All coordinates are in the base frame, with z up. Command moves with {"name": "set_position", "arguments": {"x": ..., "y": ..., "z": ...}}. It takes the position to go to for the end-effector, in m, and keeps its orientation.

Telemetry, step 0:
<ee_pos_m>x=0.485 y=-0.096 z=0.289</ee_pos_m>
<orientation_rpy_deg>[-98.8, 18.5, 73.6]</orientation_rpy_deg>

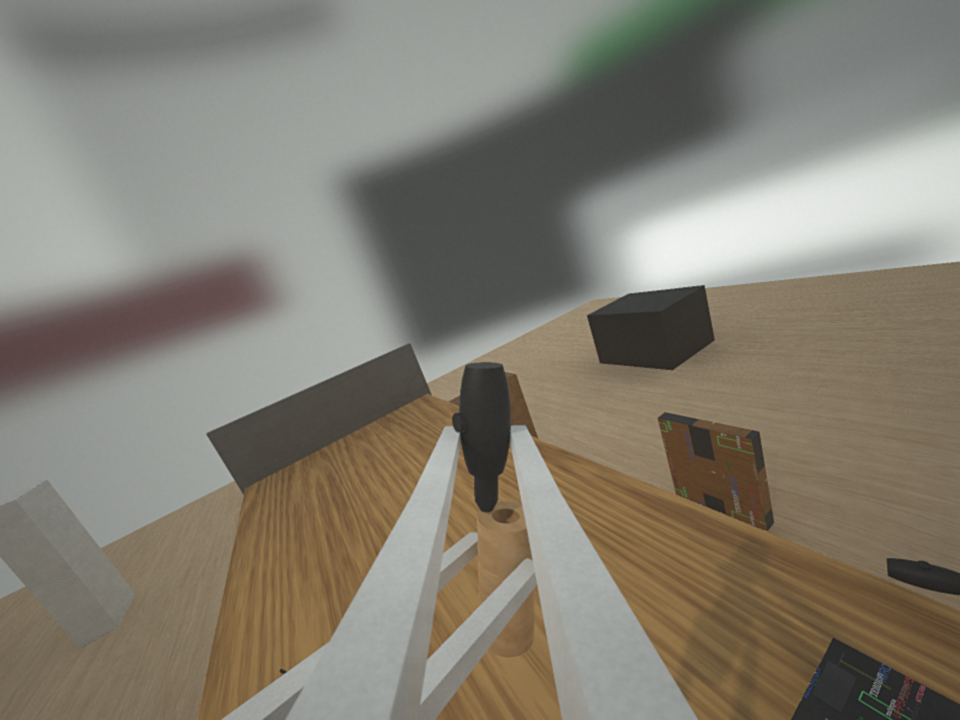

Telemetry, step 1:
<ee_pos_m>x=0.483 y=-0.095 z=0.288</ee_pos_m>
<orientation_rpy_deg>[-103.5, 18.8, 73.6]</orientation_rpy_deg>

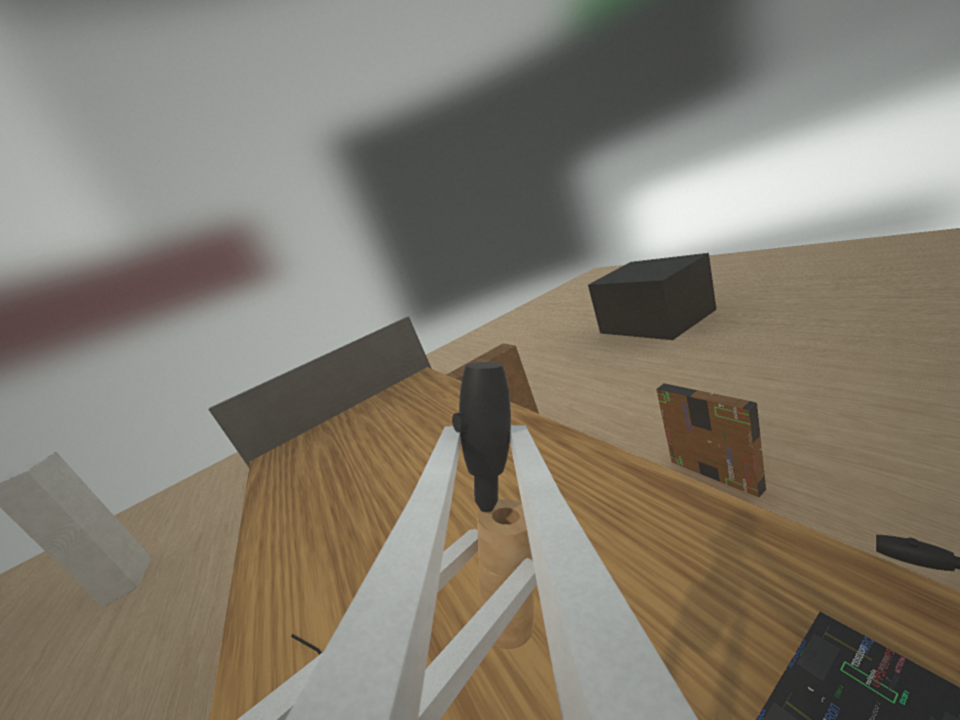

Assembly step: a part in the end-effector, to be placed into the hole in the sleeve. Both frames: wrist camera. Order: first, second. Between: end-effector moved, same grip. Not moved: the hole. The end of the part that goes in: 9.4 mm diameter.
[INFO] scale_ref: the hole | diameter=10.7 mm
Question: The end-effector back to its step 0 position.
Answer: {"name": "set_position", "arguments": {"x": 0.485, "y": -0.096, "z": 0.289}}
